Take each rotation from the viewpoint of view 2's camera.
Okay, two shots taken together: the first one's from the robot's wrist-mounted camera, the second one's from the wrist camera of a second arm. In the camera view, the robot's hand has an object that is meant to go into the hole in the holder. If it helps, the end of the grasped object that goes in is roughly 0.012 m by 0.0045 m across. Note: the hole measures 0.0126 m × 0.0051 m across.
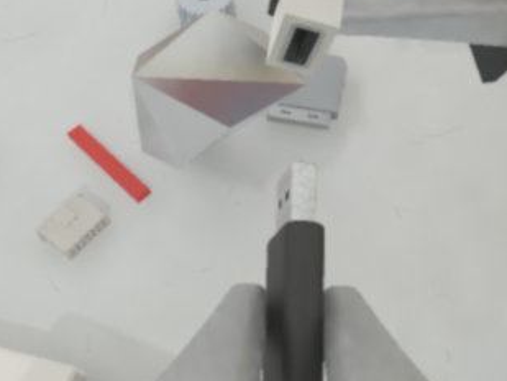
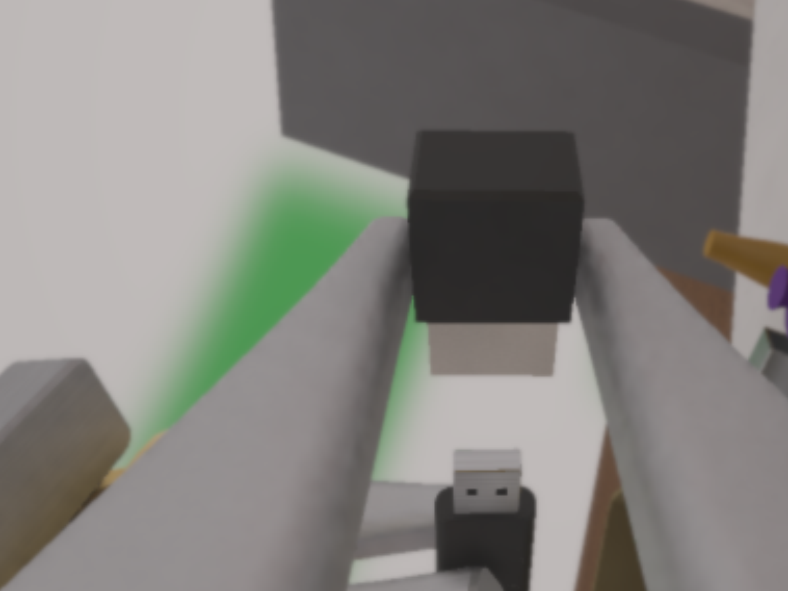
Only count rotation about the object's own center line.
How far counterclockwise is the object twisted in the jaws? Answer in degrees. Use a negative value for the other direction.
15.0
